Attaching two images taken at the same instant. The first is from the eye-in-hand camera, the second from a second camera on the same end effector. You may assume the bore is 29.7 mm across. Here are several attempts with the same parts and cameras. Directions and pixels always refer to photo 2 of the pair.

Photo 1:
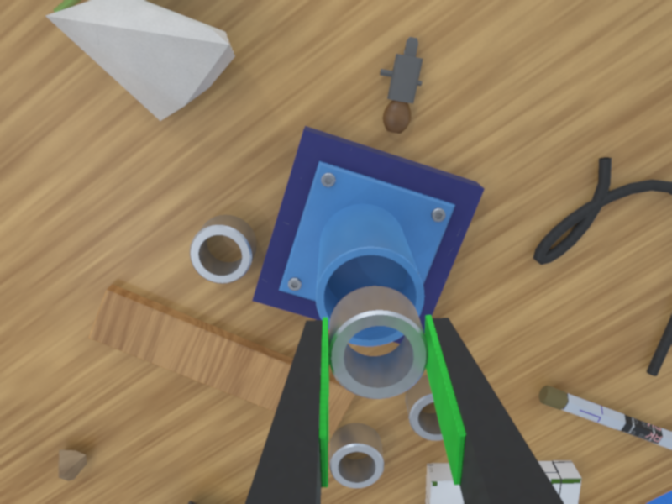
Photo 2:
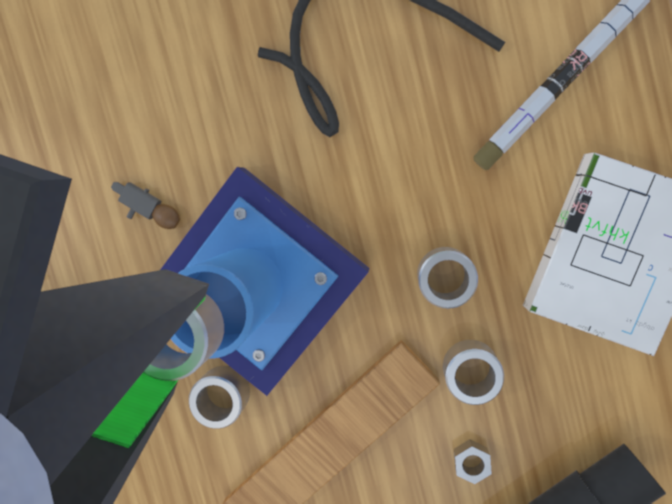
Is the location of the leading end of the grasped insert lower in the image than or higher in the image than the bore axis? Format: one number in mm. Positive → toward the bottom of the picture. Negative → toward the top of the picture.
0.0
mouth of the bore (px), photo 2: (206, 312)

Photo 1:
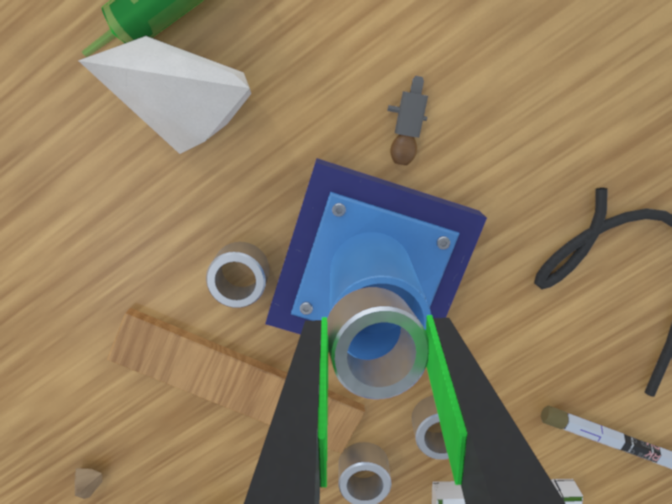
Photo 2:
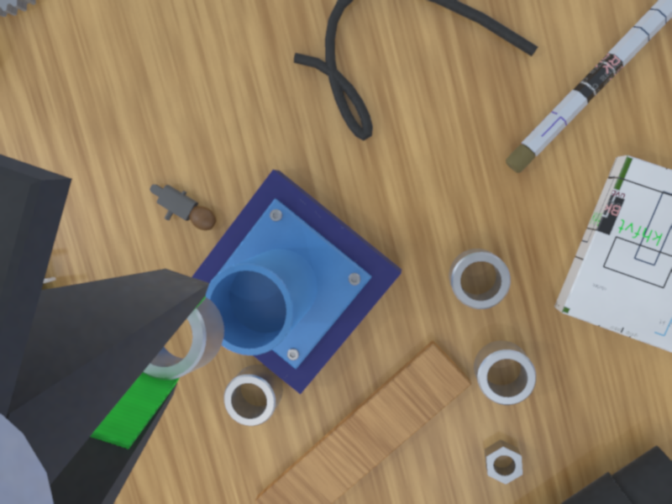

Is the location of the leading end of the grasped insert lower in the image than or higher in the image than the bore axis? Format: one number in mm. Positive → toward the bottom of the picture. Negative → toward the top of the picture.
1.2
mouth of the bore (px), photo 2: (247, 309)

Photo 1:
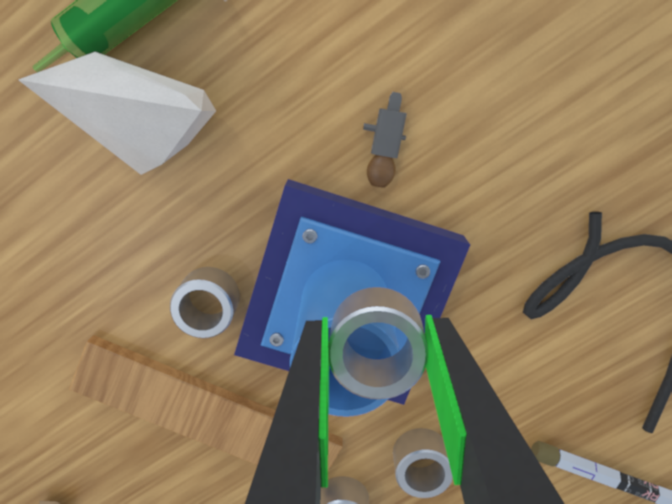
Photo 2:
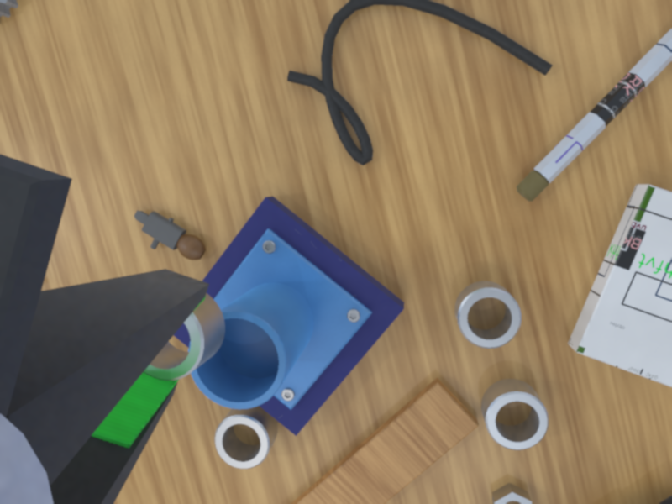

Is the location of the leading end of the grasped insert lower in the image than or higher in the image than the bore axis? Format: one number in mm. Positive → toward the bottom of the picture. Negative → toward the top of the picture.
-14.3
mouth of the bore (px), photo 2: (236, 360)

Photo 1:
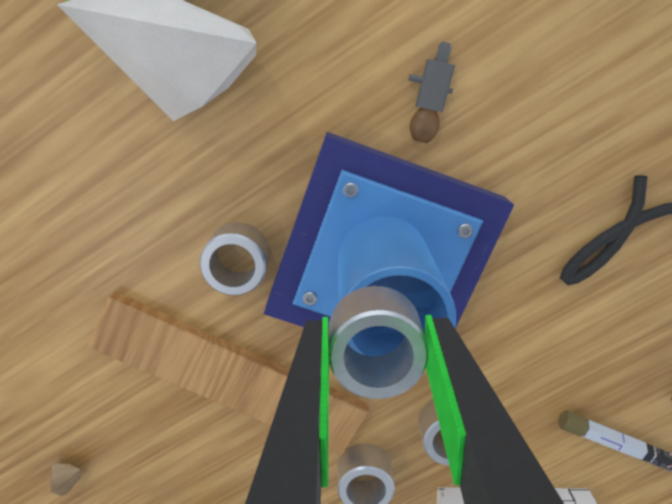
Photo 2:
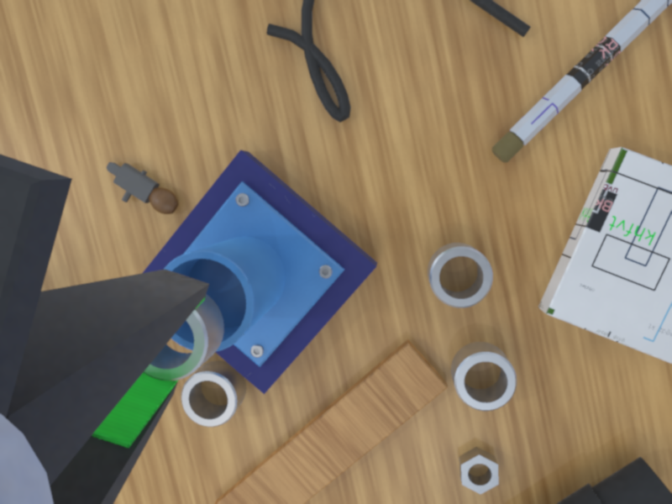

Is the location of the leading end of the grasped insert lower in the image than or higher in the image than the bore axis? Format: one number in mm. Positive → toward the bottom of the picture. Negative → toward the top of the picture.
6.5
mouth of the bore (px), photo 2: (203, 302)

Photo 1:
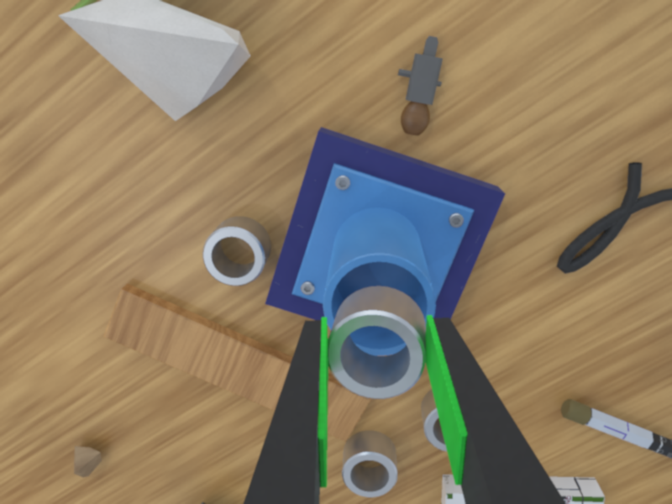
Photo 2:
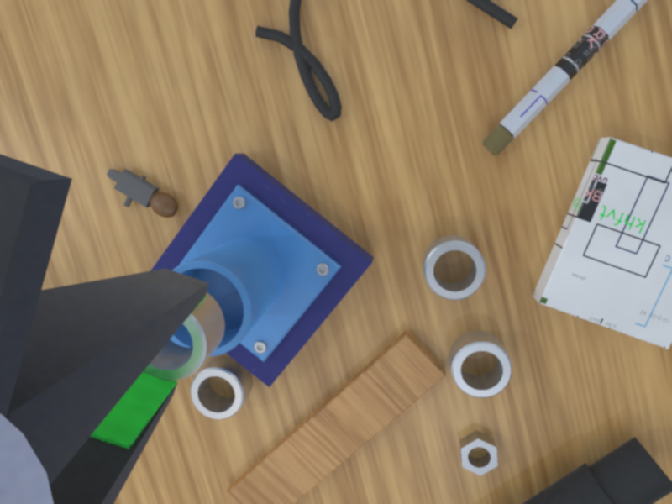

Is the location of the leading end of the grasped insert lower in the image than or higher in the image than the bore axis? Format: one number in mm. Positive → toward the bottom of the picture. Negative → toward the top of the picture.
0.0
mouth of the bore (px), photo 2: (202, 309)

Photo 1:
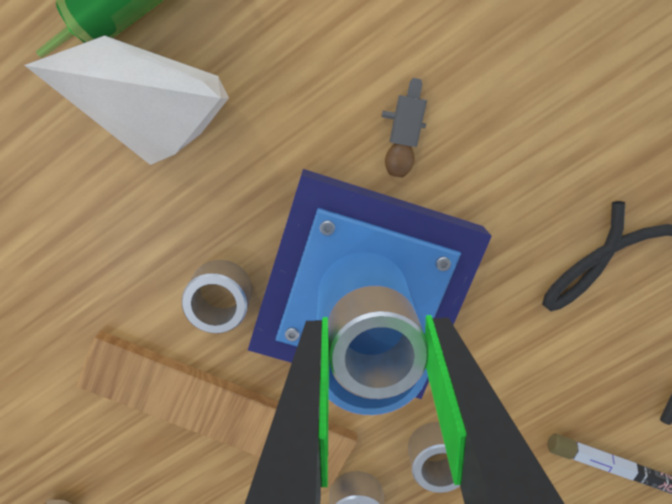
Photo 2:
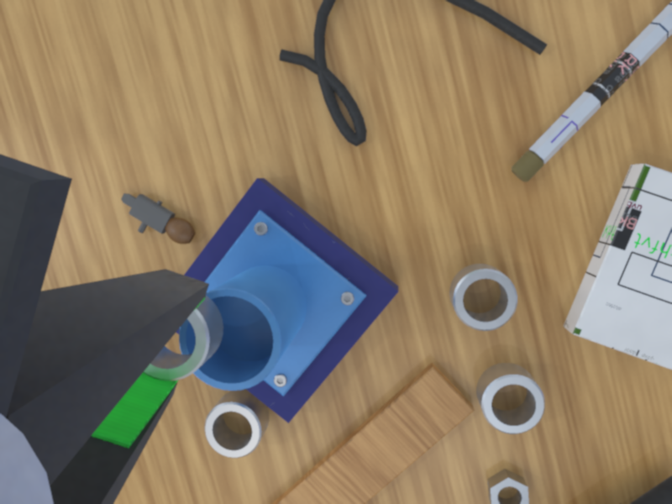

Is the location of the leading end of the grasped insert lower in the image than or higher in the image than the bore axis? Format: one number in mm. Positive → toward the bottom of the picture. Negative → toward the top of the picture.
-4.9
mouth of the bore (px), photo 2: (229, 340)
